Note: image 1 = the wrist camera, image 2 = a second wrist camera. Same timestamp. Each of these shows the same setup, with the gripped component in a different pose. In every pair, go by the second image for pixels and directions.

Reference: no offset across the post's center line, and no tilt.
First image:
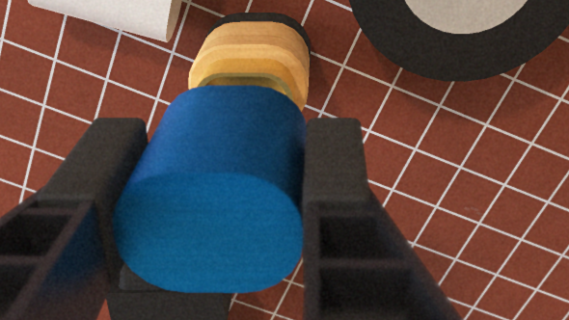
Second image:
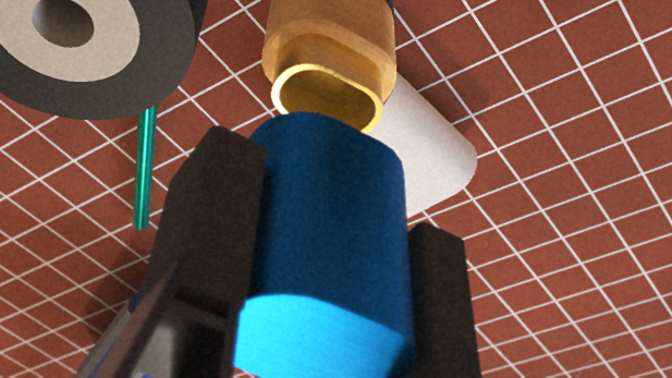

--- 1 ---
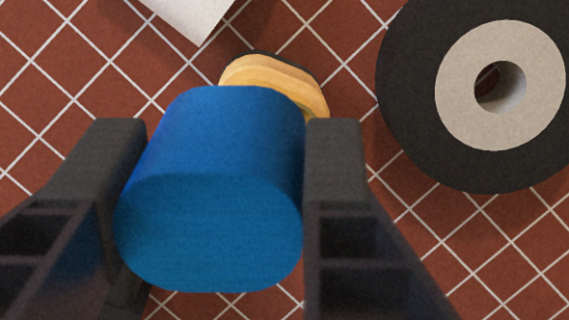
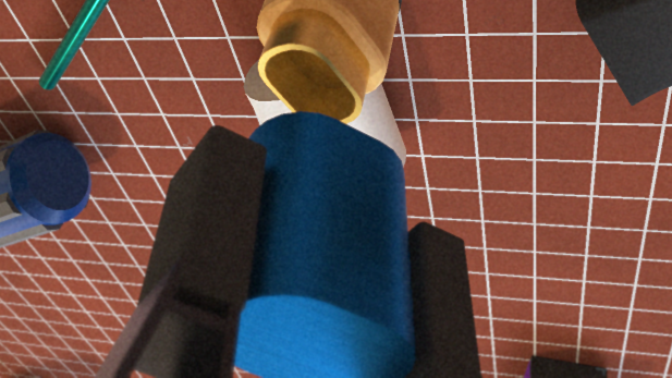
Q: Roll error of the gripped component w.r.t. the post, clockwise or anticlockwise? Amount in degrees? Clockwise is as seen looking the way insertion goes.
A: 24° anticlockwise
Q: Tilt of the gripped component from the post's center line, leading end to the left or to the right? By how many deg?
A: 8° left
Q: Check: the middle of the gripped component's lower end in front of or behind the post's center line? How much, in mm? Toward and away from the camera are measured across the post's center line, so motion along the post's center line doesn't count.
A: 3.7 mm behind
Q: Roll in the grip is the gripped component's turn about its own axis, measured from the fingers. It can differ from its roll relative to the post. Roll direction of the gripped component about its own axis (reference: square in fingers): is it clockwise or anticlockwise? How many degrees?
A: 0°
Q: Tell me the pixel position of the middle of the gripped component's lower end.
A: [324, 165]
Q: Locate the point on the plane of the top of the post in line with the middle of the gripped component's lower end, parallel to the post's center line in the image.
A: [338, 110]

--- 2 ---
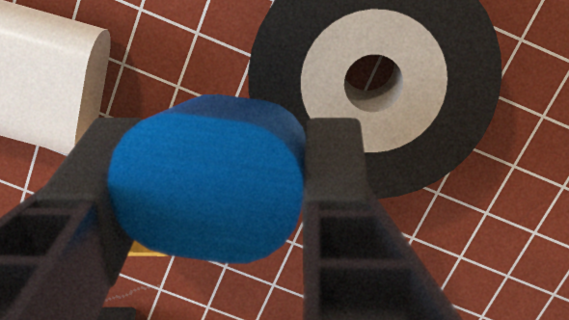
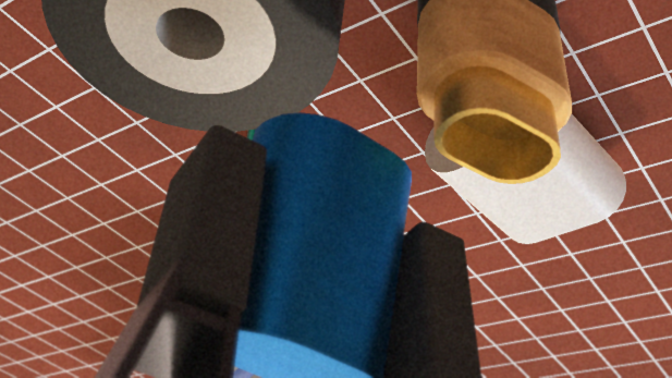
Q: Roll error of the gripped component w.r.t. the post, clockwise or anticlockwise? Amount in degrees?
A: 8° clockwise
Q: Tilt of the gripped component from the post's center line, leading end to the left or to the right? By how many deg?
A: 6° right
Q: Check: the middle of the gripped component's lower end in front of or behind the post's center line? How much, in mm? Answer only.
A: 1.5 mm behind
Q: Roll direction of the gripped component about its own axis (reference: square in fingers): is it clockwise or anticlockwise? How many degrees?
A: 8° clockwise
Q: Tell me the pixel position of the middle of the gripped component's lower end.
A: [333, 157]
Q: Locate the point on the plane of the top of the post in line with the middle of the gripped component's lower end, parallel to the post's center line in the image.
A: [334, 148]

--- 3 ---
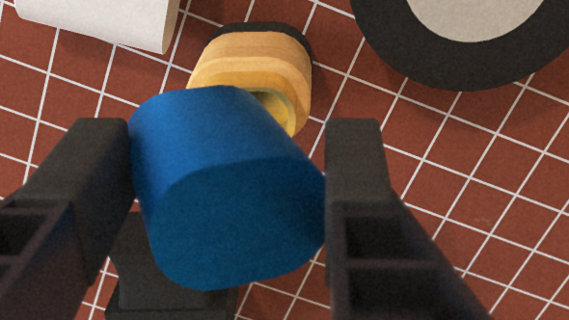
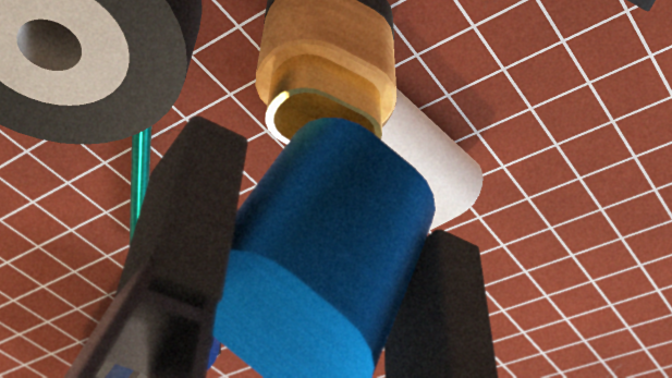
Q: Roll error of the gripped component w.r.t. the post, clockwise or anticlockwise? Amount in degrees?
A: 1° clockwise
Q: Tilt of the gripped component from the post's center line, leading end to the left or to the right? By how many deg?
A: 19° right
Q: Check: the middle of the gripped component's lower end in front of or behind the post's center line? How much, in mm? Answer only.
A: 4.0 mm behind
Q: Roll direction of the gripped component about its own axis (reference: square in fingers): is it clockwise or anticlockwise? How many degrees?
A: 0°
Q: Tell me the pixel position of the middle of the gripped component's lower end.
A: [359, 183]
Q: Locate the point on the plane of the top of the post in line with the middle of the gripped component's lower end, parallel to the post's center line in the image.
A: [359, 145]
